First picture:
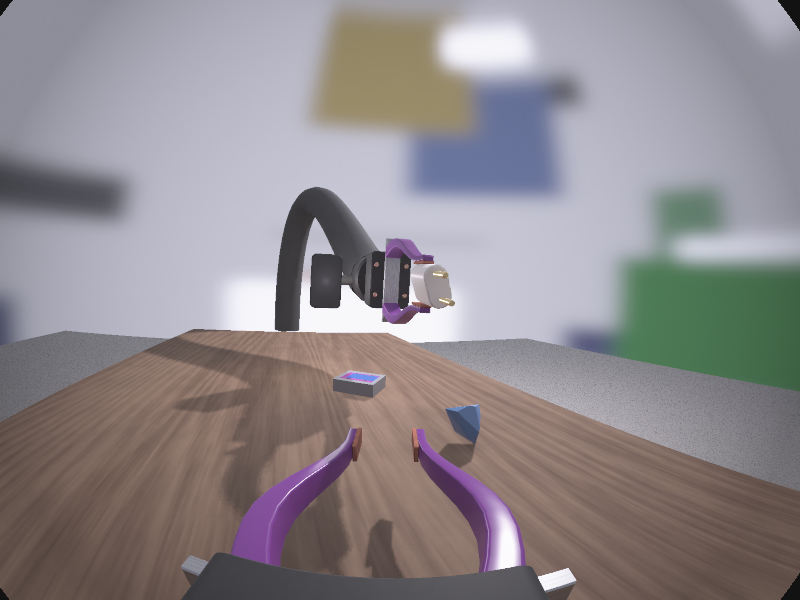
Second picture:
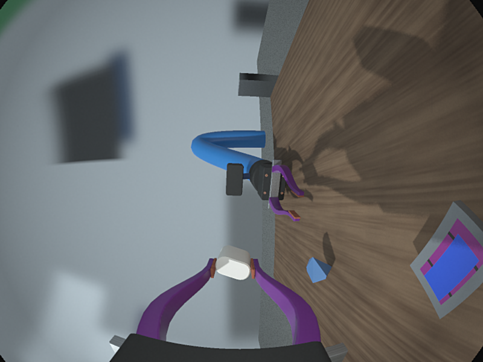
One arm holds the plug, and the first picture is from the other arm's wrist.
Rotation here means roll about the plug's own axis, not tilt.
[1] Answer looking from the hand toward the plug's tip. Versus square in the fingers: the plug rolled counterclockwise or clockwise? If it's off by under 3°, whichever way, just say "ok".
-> Clockwise
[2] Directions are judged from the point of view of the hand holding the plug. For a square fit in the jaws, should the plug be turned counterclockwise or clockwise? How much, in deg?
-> 19° counterclockwise
